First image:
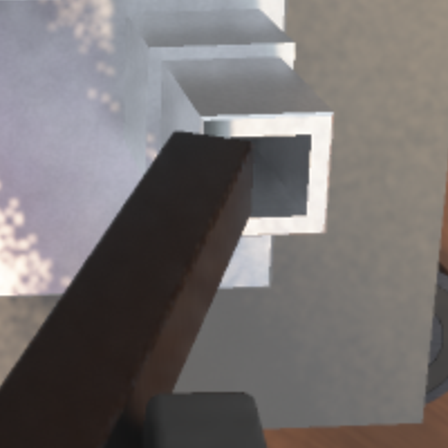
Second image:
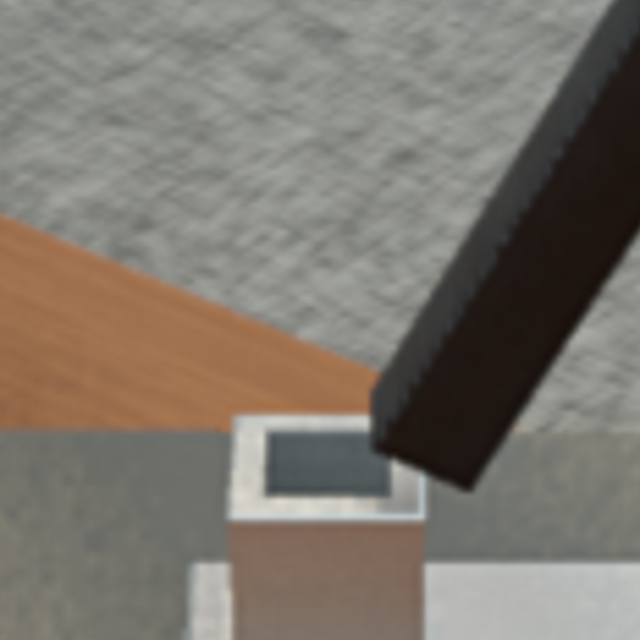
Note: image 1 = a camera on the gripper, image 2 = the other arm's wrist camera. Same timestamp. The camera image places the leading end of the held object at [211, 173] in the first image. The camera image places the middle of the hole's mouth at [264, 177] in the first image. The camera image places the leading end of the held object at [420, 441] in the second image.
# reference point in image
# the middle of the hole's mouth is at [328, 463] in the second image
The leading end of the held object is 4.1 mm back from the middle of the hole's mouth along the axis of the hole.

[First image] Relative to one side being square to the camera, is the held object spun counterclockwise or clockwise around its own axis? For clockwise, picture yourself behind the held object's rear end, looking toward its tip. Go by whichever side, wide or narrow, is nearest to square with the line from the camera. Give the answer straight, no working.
counterclockwise

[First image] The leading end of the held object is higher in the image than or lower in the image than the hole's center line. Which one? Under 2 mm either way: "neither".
higher

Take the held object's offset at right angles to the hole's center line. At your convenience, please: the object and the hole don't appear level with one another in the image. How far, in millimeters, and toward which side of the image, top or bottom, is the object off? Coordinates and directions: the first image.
Toward the top, 2.5 mm

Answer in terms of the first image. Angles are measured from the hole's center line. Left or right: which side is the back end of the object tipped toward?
Left

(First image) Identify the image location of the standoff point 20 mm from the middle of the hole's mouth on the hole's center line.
[321, 256]

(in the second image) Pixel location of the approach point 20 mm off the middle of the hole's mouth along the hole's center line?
[326, 265]

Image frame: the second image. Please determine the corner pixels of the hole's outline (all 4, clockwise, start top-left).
[265, 428], [392, 429], [392, 498], [261, 498]

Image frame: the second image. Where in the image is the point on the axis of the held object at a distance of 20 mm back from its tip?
[532, 265]

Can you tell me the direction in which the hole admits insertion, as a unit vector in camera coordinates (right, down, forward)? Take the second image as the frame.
[-0.05, 0.82, 0.57]

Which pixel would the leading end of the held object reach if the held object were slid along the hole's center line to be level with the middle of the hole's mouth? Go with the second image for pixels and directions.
[420, 480]

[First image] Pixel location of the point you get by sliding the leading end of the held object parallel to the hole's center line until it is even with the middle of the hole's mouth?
[202, 159]
